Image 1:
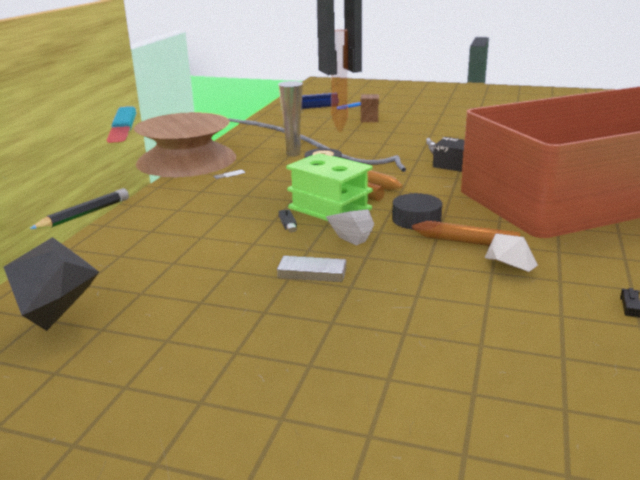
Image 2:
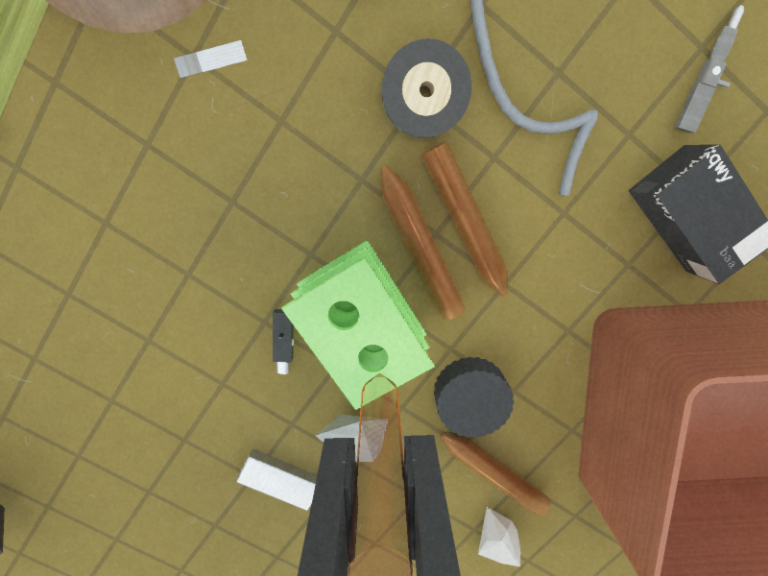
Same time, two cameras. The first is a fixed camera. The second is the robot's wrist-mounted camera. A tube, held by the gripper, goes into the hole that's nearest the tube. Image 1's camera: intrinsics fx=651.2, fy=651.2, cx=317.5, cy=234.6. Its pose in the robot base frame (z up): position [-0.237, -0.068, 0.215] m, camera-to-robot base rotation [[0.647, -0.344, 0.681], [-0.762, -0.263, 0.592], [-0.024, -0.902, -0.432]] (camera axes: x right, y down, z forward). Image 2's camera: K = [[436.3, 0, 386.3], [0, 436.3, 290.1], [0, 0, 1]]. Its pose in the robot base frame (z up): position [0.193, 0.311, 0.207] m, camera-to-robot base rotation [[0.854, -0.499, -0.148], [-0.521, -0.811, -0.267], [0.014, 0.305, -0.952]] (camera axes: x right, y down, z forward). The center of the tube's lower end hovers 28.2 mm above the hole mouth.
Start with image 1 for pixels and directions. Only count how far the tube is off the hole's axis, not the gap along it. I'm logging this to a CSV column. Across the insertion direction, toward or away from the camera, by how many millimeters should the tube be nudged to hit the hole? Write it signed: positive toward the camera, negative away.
7.3
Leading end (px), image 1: x=339, y=131
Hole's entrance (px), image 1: x=339, y=168
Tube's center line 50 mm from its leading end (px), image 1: x=339, y=67
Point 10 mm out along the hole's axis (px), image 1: x=339, y=156
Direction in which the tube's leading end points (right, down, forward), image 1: [0.02, 0.90, 0.43]
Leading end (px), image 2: x=379, y=377
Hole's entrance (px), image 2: x=373, y=358
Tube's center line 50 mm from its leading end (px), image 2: x=380, y=474
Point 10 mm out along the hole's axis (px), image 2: x=372, y=369
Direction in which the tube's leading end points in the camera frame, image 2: [-0.02, -0.30, 0.95]
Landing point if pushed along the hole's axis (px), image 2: x=380, y=344
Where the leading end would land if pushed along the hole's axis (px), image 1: x=340, y=165
